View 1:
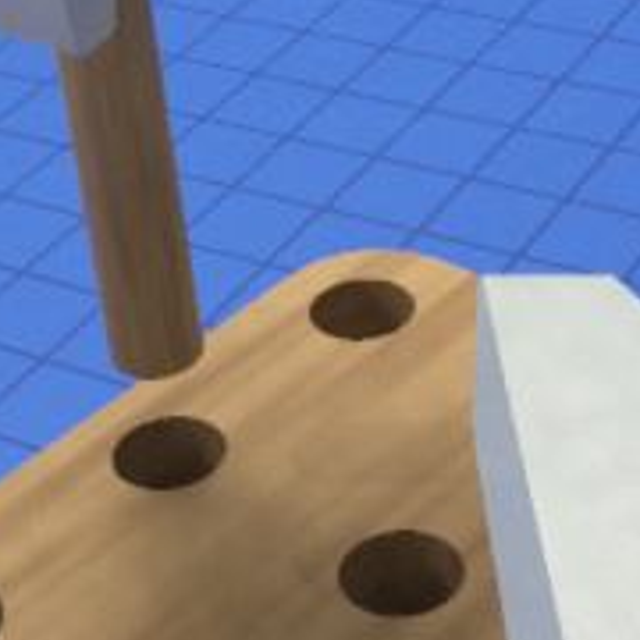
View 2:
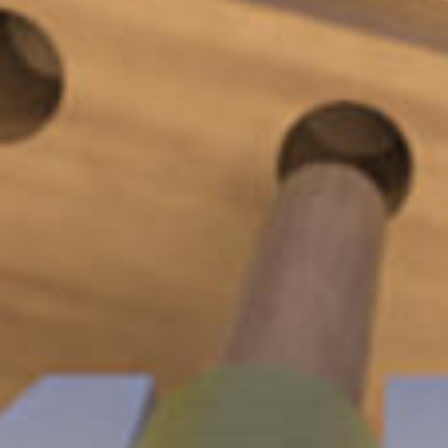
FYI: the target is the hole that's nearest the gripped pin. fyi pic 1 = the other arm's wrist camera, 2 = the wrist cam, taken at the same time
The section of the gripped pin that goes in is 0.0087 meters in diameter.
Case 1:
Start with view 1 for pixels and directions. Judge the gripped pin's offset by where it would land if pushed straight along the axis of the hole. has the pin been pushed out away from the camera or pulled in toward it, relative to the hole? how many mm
pulled in toward the camera, 1.0 mm
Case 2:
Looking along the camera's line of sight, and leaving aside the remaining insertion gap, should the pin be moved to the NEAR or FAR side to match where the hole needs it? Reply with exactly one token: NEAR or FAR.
FAR
